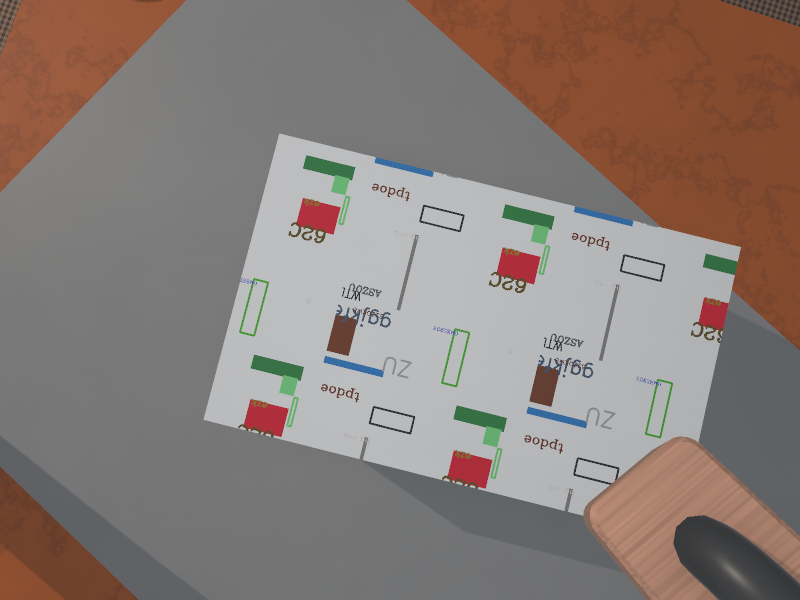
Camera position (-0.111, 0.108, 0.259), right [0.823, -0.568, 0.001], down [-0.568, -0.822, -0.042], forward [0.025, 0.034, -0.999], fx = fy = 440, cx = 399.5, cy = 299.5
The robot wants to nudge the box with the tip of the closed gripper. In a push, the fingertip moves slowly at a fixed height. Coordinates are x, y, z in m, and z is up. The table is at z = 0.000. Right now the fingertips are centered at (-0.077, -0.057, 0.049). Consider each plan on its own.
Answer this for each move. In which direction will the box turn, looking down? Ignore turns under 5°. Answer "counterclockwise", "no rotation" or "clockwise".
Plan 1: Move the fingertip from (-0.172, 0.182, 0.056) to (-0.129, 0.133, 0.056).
no rotation
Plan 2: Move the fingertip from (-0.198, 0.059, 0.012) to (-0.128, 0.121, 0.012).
clockwise
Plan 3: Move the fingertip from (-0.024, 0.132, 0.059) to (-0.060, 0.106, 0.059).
no rotation
